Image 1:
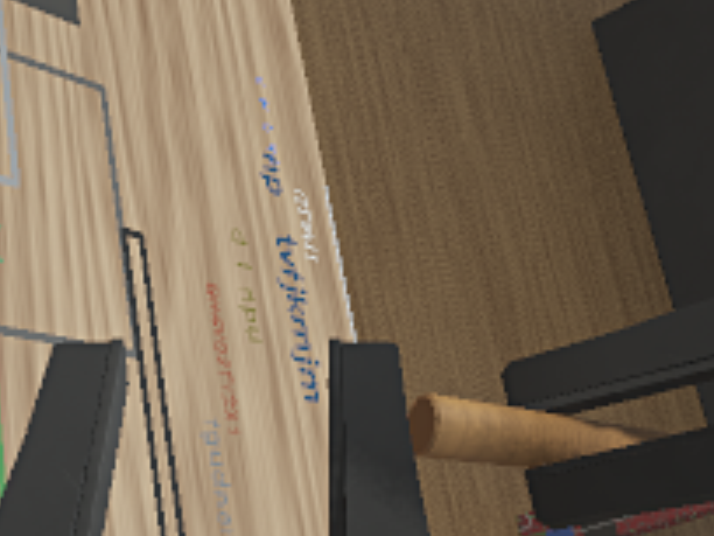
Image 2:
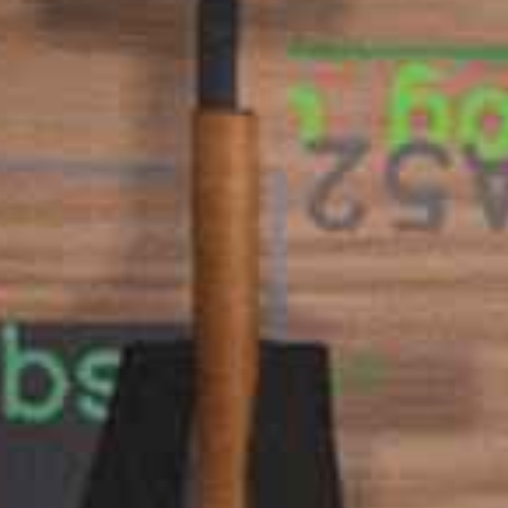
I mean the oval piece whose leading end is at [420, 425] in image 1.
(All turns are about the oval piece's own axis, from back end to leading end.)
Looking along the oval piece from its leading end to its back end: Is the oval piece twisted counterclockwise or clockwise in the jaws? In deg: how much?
clockwise, 29°
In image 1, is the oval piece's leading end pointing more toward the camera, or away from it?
toward
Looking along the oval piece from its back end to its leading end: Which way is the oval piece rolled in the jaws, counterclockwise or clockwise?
counterclockwise
